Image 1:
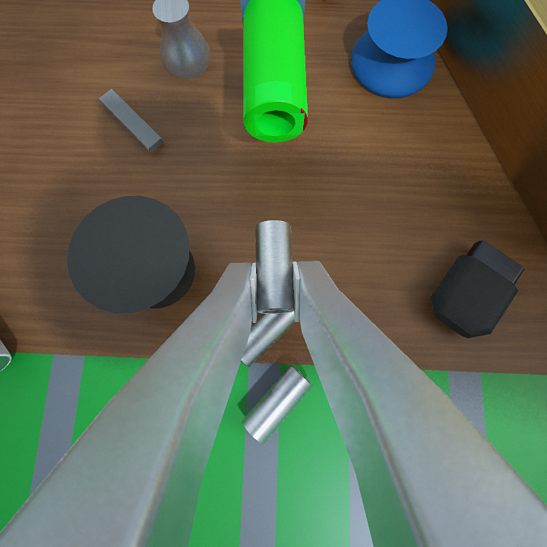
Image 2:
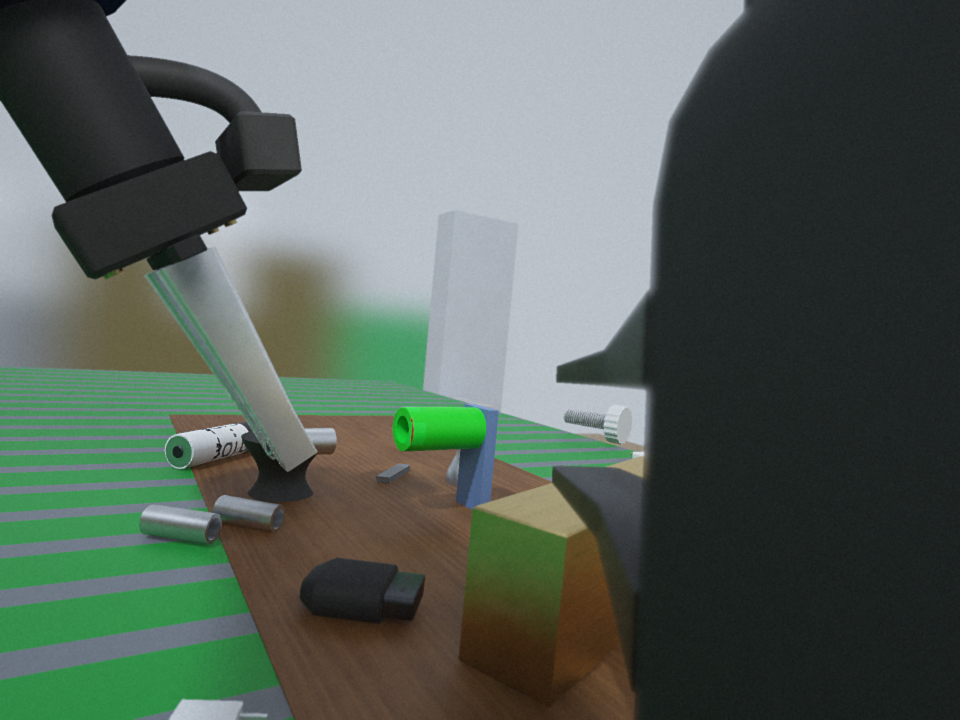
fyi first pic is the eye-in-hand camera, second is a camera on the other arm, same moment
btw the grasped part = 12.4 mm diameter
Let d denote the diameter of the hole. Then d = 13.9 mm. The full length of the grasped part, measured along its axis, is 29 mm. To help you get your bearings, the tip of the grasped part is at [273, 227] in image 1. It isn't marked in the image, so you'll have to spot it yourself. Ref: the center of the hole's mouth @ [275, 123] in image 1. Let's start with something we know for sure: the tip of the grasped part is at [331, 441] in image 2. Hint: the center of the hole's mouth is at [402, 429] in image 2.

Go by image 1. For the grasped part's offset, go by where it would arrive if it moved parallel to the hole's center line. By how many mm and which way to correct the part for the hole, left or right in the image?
1.7 mm right

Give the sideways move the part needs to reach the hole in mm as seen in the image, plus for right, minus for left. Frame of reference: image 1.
+1.7 mm

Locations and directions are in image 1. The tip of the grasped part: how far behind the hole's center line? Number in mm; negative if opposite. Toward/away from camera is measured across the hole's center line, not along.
5.4

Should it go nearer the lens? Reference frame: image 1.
Yes

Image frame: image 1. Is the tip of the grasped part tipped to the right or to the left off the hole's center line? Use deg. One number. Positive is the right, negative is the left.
-1

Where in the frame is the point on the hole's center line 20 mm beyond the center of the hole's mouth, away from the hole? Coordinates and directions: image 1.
[276, 175]

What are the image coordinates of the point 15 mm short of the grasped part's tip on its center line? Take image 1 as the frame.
[274, 269]

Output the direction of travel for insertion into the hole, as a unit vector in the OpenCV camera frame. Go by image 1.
[-0.02, -0.98, 0.21]

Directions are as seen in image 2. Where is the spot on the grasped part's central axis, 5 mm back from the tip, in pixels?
[321, 441]

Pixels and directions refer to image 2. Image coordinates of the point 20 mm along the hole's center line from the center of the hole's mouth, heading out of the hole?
[365, 430]

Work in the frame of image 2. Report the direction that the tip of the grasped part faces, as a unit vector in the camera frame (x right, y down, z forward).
[0.81, 0.06, 0.59]

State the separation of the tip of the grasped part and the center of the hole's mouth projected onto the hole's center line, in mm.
36.6

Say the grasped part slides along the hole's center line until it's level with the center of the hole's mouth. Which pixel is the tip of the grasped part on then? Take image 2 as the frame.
[399, 439]

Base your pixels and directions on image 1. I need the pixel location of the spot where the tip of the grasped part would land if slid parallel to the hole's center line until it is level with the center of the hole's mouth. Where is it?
[271, 133]
